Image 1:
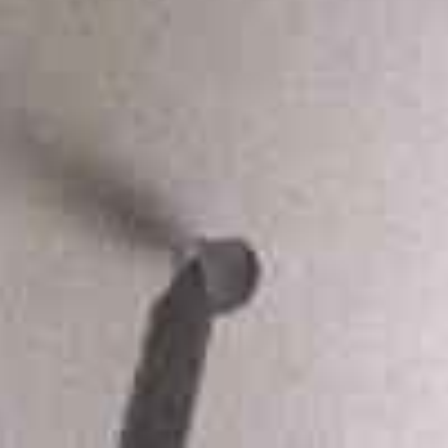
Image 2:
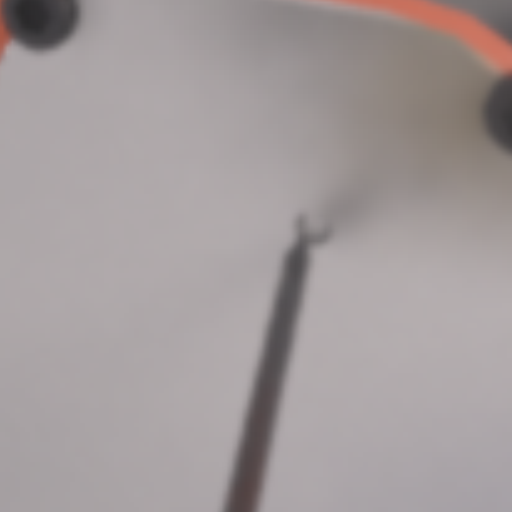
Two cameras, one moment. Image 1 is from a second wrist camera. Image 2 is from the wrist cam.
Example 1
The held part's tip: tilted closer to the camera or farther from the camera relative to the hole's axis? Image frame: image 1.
closer

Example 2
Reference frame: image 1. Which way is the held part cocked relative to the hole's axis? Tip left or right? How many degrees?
right, 6°

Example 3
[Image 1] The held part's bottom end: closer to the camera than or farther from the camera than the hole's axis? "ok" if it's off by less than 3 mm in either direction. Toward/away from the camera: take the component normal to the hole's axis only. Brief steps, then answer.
Image 1: tip at x=195, y=261, hole at x=215, y=273
Image 2: tip at x=303, y=235, hole at x=312, y=229
Let g be the gap along the axis, d the offset away from image 1's camera, and s the offset to the right in image 1
s ≈ -0.7 mm
In image 1 it looks -0.4 mm out along the axis: 0.4 g + 0.92 d + 0.01 s = -0.4
In image 2 it looks 0.8 mm out along the axis: 0.49 g - 0.23 d - 0.84 s = 0.8
Solving: g = 0.2 mm, d = -0.5 mm
Answer: ok
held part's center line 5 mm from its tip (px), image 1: x=173, y=352
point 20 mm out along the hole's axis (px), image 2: x=229, y=345
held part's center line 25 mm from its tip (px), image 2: x=255, y=444
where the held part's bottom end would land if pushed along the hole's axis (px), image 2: x=304, y=234
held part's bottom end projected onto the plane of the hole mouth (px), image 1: x=195, y=258

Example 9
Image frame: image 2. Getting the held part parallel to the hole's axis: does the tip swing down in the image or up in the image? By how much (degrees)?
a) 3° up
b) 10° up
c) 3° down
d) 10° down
d

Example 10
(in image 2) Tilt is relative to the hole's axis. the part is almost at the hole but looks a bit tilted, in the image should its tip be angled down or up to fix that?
its tip should be angled down.
